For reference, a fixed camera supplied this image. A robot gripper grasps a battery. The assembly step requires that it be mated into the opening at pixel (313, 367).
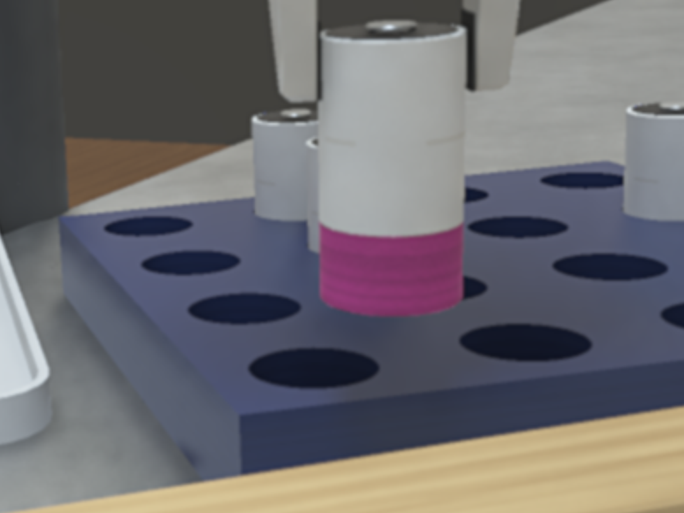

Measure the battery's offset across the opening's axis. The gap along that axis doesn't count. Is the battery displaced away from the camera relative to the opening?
No

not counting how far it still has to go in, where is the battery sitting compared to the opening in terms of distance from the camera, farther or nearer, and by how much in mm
nearer, 22.9 mm

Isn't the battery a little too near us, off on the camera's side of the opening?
Yes

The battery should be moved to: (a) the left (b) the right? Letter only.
a

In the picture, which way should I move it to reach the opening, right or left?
left

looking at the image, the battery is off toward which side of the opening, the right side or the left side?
the right side
